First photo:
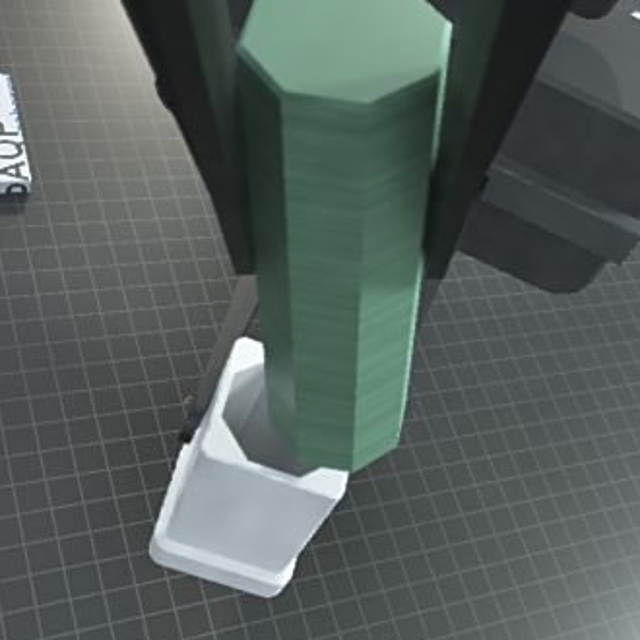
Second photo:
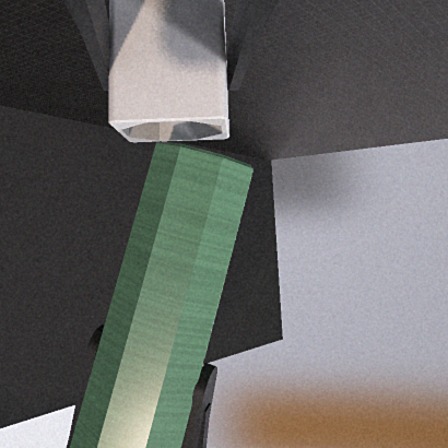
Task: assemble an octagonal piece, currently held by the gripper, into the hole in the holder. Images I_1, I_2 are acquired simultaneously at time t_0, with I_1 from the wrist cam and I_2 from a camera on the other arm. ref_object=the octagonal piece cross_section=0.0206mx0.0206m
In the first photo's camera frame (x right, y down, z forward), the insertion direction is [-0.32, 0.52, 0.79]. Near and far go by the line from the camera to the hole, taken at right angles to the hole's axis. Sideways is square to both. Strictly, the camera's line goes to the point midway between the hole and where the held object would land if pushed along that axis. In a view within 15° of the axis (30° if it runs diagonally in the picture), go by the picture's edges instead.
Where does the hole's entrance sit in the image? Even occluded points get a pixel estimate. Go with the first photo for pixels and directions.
(288, 414)

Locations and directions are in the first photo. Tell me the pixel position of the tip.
(338, 414)

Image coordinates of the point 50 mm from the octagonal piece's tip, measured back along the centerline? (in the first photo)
(342, 202)

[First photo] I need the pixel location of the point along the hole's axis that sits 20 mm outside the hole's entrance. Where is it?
(324, 351)

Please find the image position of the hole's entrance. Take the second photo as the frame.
(173, 131)

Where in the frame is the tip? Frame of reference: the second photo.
(206, 155)

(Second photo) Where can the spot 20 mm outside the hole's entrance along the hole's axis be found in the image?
(174, 226)

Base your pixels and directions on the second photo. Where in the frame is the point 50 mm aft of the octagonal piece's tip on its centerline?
(141, 394)

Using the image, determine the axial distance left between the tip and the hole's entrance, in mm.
5.3 mm

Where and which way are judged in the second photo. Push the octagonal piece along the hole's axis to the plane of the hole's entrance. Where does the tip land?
(205, 130)

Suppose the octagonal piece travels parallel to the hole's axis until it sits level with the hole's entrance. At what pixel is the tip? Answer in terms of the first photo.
(328, 429)

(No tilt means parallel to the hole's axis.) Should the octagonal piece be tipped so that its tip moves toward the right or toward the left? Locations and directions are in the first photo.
Its tip should move toward the left.

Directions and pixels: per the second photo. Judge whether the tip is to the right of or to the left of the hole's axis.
right

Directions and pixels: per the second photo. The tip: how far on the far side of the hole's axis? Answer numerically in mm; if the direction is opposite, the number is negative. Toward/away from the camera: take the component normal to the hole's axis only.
-0.4
